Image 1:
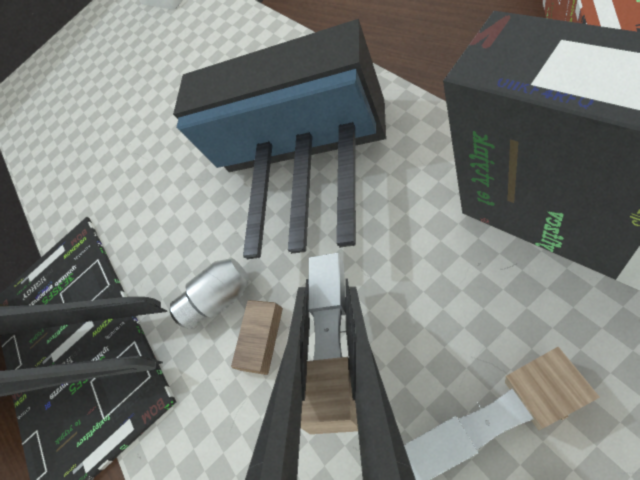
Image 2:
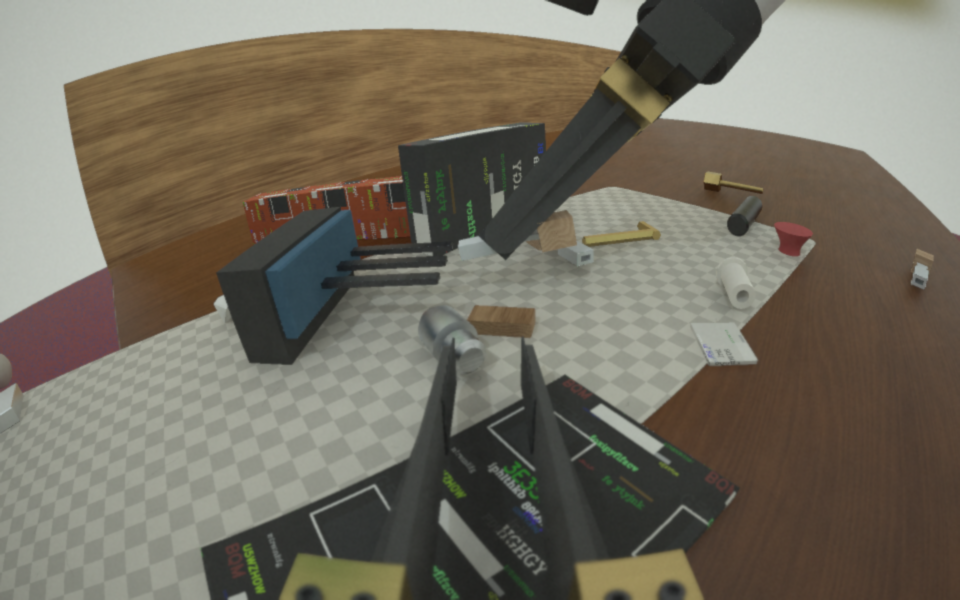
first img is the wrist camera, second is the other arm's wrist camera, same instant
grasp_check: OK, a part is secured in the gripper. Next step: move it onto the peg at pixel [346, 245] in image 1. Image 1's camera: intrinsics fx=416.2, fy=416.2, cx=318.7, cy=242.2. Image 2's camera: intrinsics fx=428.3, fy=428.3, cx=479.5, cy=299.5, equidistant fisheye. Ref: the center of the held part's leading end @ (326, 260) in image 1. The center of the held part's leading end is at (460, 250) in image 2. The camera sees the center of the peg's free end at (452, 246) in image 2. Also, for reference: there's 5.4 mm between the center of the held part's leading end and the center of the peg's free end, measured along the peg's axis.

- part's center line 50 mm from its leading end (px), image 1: (328, 388)
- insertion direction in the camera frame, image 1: [0.03, -0.90, 0.43]
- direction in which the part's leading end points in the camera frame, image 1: [0.00, -0.81, 0.58]
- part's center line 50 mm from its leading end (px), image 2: (550, 231)
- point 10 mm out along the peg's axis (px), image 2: (470, 245)
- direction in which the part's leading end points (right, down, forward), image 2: [-0.97, 0.20, 0.11]
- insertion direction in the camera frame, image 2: [-0.99, 0.03, 0.12]
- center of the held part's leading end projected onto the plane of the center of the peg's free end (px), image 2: (450, 251)
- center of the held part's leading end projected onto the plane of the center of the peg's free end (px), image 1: (326, 248)

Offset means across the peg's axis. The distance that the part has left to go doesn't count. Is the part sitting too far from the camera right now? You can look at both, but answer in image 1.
Yes

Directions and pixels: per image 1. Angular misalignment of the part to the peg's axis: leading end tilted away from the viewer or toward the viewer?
away

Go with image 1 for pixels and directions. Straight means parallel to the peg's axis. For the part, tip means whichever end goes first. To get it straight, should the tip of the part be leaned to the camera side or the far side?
Lean it 10° to the camera side.

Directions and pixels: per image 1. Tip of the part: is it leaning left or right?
Left.

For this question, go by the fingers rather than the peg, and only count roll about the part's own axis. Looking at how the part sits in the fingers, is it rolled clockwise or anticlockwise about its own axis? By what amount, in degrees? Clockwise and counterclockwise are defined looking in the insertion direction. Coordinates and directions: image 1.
anticlockwise, 15°

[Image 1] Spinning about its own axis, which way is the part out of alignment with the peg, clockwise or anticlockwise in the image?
It's out clockwise.

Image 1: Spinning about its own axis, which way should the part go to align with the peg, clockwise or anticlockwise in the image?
It should go anticlockwise.

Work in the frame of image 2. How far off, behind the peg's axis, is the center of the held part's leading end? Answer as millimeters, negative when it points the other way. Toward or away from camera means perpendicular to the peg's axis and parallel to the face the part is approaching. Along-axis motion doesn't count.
-8

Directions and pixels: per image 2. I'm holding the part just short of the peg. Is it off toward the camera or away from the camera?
It's off toward the camera.
